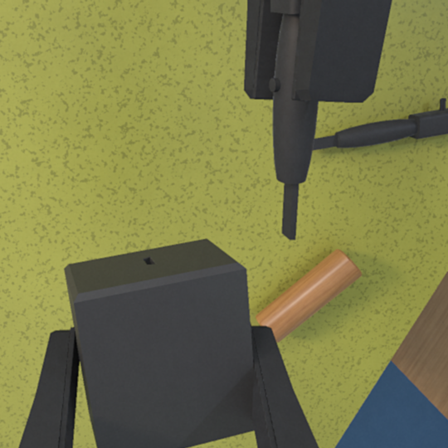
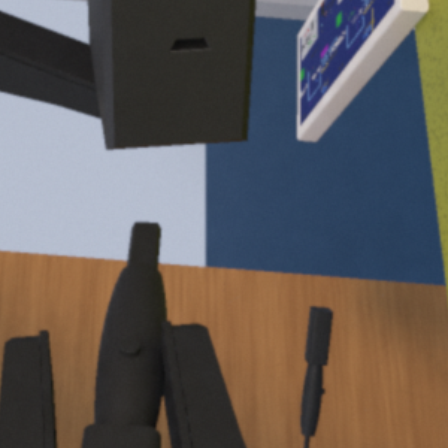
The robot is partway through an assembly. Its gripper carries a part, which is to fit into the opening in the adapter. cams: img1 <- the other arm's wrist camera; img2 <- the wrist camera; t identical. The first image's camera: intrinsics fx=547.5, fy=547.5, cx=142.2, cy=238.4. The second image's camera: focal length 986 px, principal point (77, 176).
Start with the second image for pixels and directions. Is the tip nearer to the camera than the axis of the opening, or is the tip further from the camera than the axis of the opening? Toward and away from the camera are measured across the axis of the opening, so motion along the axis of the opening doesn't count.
Further

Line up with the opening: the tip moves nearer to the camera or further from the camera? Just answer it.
Nearer

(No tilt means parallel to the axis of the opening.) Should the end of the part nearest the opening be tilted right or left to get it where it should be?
left

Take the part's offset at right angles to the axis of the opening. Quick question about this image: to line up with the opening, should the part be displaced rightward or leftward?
It should be displaced rightward.

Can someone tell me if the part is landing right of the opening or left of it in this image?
It's landing left of it.

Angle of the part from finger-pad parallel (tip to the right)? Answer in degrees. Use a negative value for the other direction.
+10
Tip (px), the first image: (287, 236)
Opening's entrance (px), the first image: (149, 260)
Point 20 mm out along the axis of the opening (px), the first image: (137, 168)
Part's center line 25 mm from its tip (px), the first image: (294, 119)
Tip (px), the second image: (146, 224)
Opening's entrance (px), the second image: (190, 44)
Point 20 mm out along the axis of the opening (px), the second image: (215, 114)
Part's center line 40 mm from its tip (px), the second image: (125, 421)
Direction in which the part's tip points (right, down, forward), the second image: [0.12, -0.55, 0.82]
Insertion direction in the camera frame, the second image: [-0.06, -0.54, 0.84]
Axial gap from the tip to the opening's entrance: 1.9 mm
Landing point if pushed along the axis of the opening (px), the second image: (145, 217)
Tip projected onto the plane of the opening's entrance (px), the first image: (288, 244)

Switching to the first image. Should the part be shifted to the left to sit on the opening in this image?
Yes
